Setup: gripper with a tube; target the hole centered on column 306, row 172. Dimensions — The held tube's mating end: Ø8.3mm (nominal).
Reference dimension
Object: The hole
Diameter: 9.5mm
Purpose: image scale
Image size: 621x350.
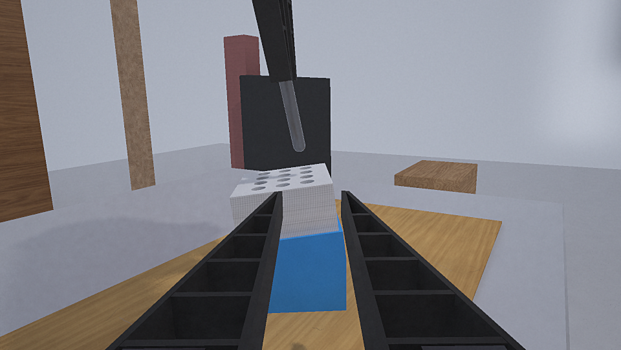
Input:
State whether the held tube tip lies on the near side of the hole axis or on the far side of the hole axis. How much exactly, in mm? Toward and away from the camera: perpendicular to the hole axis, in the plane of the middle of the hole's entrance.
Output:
Can't tell exactly from this view: probably between 19.0 mm to the near side and 3.0 mm to the near side. A closer look or another angle would help.
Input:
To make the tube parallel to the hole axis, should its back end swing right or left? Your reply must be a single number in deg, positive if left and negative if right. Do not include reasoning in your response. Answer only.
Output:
-4
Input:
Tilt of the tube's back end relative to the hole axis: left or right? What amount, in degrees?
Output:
Left, 4°
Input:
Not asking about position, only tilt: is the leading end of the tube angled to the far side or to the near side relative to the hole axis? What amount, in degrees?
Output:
Far side, 14°
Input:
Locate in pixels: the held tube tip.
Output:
(300, 151)
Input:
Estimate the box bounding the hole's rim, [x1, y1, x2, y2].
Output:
[299, 170, 312, 173]
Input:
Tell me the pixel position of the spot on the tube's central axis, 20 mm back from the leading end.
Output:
(294, 123)
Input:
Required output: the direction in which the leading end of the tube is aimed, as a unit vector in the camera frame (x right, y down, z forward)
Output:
[0.18, 0.88, 0.44]
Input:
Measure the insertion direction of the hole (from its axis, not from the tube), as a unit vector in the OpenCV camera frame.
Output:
[0.13, 0.97, 0.21]
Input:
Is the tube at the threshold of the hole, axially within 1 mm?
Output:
No
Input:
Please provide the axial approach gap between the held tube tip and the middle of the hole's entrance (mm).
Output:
17.2 mm
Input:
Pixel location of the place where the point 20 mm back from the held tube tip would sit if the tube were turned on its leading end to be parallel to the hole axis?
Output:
(296, 121)
